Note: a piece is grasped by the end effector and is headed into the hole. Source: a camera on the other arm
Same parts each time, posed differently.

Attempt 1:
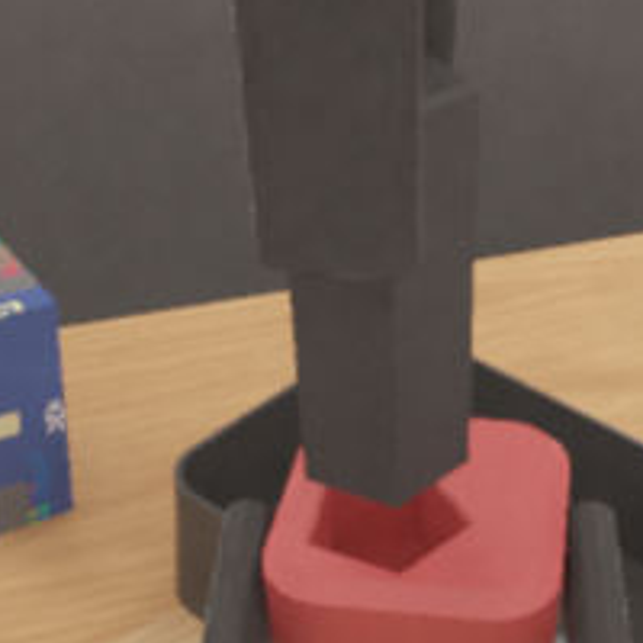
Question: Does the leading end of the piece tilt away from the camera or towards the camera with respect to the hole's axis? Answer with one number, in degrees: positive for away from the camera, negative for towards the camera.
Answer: 0
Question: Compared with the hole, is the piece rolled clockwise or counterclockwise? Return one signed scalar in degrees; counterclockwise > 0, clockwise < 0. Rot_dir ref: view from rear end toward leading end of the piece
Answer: 0
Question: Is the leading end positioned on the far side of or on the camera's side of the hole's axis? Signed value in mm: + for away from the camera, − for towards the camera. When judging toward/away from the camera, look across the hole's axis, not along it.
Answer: 0.0
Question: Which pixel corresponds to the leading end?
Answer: (383, 460)

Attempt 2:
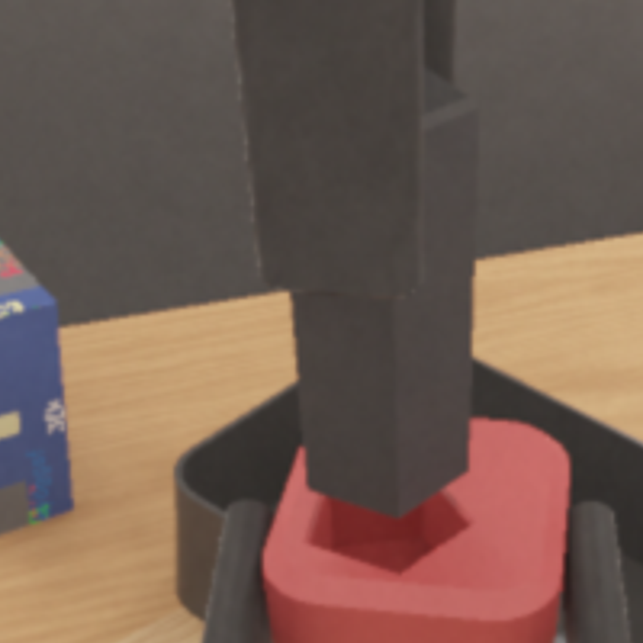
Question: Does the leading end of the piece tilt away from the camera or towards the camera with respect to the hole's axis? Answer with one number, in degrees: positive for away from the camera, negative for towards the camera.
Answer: 0
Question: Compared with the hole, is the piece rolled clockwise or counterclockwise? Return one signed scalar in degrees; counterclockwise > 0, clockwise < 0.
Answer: 0
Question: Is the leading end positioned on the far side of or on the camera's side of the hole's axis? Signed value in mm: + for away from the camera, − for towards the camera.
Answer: 0.0
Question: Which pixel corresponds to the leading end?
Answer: (384, 470)

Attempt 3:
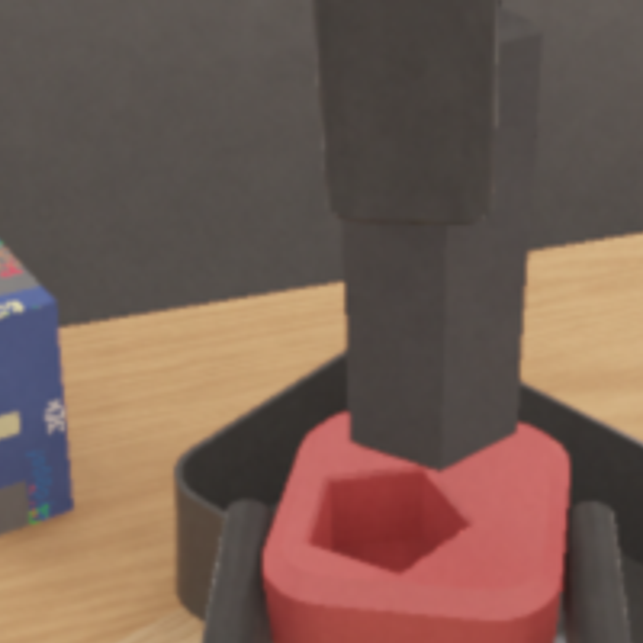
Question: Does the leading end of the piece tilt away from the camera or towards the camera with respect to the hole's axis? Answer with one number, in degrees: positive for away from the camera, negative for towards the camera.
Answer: -5
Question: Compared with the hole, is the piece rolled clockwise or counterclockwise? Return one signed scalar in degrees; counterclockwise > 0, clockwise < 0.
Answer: -4
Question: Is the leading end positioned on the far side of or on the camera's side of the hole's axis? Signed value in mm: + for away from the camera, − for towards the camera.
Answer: 0.1
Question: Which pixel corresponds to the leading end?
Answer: (430, 429)

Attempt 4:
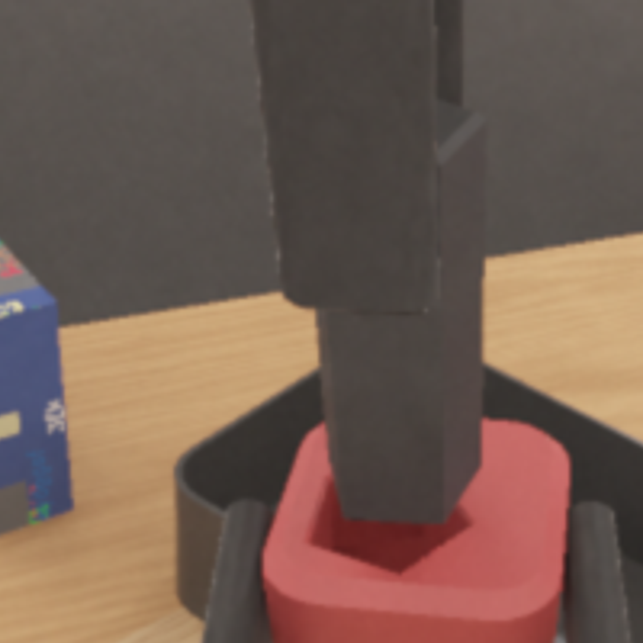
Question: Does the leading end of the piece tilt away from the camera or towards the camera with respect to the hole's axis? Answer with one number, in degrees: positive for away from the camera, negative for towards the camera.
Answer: 0
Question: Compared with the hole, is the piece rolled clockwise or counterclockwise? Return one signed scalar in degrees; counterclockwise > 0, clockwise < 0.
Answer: 20
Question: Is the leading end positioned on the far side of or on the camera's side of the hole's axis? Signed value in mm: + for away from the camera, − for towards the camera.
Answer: 2.0
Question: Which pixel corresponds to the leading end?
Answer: (401, 484)

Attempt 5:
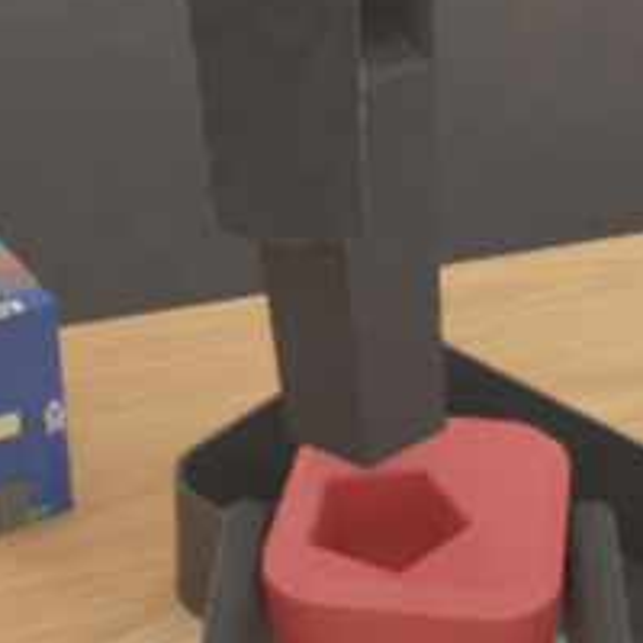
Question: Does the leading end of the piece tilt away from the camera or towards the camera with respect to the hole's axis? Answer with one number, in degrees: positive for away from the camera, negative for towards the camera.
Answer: 0
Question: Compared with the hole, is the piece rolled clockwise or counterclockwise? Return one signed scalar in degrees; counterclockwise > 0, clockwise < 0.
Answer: -8
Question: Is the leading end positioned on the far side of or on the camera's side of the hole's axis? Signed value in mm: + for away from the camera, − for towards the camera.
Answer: 7.3
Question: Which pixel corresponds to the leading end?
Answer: (367, 424)

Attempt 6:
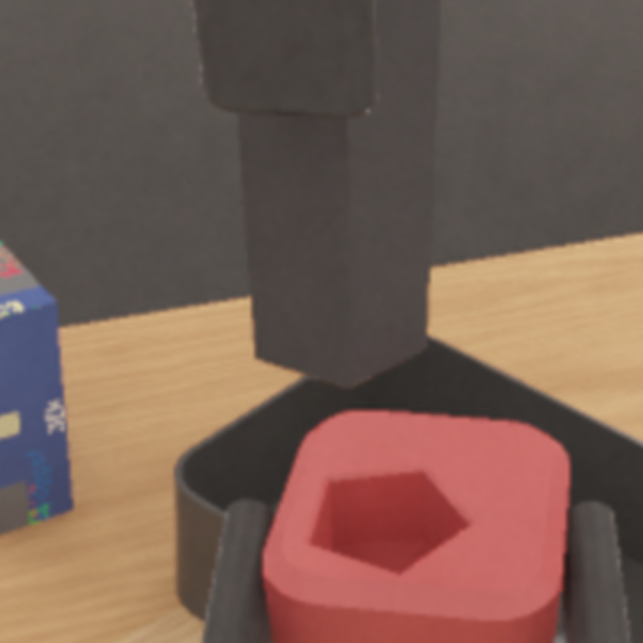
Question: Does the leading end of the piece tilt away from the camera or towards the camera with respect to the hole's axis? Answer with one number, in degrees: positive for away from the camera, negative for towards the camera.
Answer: -1
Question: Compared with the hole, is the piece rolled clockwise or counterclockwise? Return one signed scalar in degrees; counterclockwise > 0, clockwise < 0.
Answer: 0
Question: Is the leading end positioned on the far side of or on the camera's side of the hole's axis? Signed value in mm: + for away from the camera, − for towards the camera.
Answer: 3.9
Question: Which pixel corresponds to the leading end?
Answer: (338, 344)
